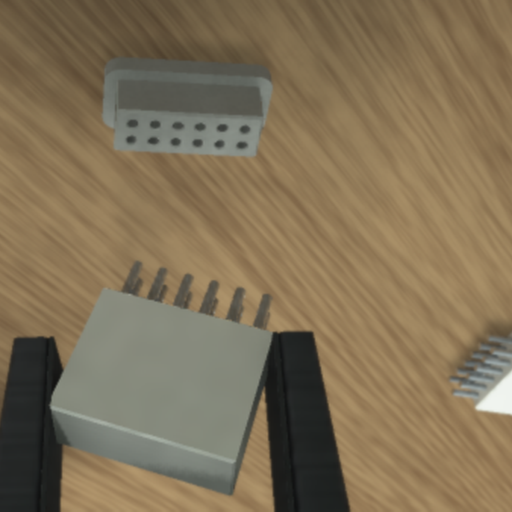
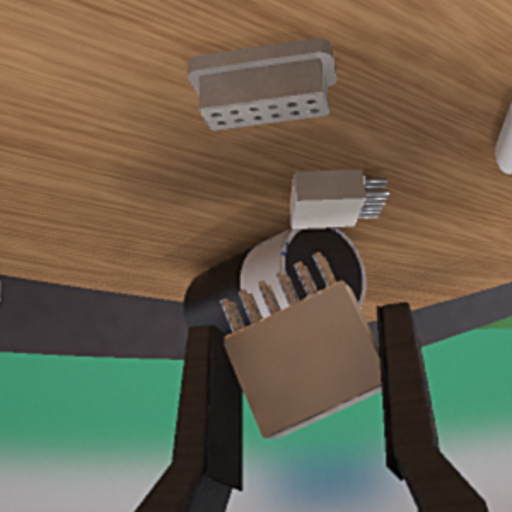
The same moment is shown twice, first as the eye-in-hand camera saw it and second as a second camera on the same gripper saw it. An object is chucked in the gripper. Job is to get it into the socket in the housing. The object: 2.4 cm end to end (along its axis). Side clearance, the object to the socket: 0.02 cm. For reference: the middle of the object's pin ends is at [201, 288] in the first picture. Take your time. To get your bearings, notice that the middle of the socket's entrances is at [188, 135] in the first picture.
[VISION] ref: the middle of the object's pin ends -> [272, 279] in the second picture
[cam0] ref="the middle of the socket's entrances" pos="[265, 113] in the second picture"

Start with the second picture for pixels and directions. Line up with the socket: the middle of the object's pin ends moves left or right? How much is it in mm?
0 mm
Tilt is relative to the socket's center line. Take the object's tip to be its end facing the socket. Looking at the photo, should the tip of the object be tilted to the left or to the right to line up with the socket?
To the right.
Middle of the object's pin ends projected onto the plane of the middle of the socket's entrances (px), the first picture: [192, 127]
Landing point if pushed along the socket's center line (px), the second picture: [264, 117]
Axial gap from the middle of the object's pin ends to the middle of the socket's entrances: 31 mm
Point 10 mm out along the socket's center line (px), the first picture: [190, 182]
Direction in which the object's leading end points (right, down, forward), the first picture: [0.31, -0.65, 0.69]
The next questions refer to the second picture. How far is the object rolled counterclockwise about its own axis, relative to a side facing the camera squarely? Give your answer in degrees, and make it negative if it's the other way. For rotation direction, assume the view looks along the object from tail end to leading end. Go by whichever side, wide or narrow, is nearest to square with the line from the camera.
10
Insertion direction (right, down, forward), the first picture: [-0.02, -0.71, 0.71]
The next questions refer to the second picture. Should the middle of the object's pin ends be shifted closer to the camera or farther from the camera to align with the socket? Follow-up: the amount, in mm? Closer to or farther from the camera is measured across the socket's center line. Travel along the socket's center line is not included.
2 mm closer
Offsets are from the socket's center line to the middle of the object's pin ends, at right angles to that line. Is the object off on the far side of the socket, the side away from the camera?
Yes
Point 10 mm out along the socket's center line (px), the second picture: [267, 163]
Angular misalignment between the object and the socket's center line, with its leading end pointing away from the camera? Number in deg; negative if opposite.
4
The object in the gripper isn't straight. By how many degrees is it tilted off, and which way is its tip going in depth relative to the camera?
4°, tip away from the camera
